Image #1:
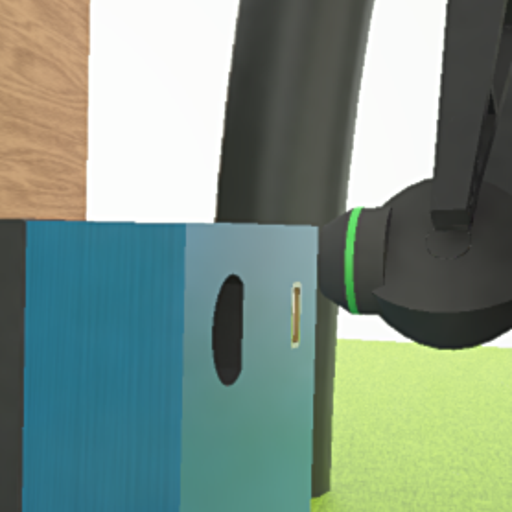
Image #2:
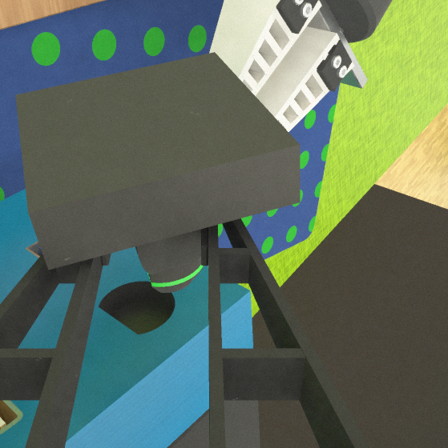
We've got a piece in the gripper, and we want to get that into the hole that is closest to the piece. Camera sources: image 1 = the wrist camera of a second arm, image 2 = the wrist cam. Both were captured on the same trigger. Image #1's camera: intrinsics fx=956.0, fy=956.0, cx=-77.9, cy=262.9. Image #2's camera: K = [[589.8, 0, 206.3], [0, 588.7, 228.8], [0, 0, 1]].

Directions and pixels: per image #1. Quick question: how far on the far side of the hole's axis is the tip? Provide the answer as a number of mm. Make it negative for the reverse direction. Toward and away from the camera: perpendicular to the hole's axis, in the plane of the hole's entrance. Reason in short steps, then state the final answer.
Image #1: tip at [324, 260], hole at [231, 330]
Image #2: tip at [169, 275], hole at [136, 306]
Let g be the gap along the axis, d the offset away from image #1's camera, and s the offset downward in image #1
s ≈ -13.6 mm
In image #1 it looks 15.0 mm out along the axis: 0.95 g + 0.31 d + 0.01 s = 15.0
In image #2 it looks 9.5 mm across the axis (right is positive): -0.87 d - 0.49 s = 9.5
Solving: g = 17.0 mm, d = -3.3 mm
Final answer: -3.3

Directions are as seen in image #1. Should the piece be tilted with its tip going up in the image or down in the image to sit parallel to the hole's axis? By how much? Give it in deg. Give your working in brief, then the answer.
Tip at [324, 260]
20 mm back along its center line: [453, 262]
If it were straight, that would be at [452, 264]
The difference has a component of 1.4 px up in the image
At about 6.06 px/mm, that's 1.4 / 6.06 = 0.2 mm
Its tail end leans asin(0.2 / 20) = 1° that way, so its tip points down in the image
Final answer: Up, 1°

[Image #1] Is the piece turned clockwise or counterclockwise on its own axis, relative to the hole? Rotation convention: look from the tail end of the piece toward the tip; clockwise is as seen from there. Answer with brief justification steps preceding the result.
Across its tip, its midline runs from [320, 291] to [329, 230]
Matched to the hole, that would run from [324, 295] to [325, 225]
So it's rolled about 30° clockwise
Final answer: Clockwise

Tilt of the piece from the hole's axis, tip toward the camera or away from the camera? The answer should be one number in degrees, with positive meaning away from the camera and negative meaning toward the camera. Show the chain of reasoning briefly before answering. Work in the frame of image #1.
Tip at [324, 260]
20 mm back along its center line: [453, 262]
If it were straight, that would be at [452, 264]
The difference has a component of 0.7 px away from the camera
At about 0.92 px/mm, that's 0.7 / 0.92 = 0.8 mm
Its tail end leans asin(0.8 / 20) = 2° that way, so its tip points toward the camera
Final answer: -2
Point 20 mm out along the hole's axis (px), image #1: [343, 338]
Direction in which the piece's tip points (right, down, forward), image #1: [-0.83, -0.02, 0.56]
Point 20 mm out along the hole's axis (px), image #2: [124, 249]
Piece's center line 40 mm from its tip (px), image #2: [142, 130]
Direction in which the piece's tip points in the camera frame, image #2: [0.10, 0.79, 0.61]
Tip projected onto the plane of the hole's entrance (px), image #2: [177, 324]
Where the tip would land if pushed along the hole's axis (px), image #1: [229, 257]
